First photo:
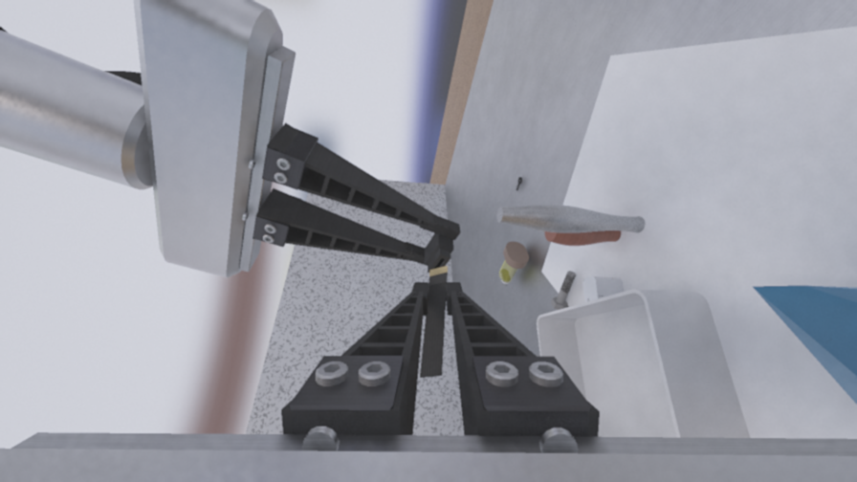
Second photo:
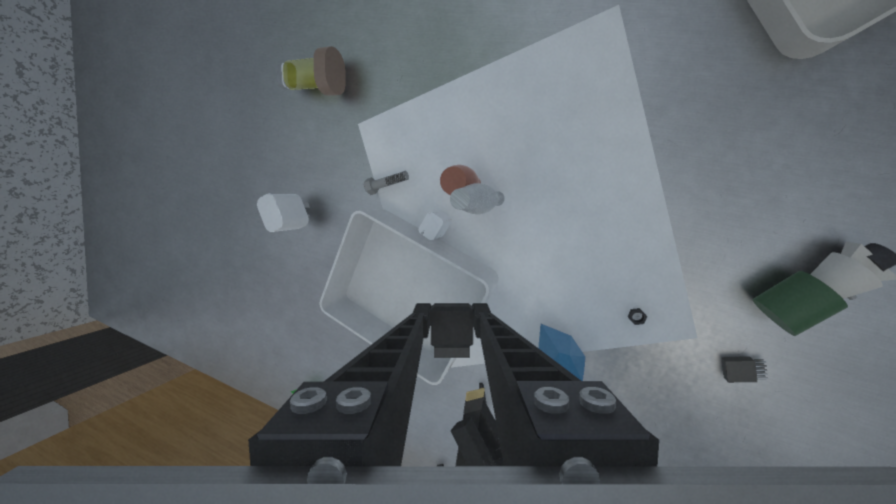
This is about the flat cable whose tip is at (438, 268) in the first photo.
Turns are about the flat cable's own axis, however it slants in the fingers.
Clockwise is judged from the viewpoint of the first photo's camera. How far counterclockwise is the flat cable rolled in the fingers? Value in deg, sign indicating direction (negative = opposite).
27
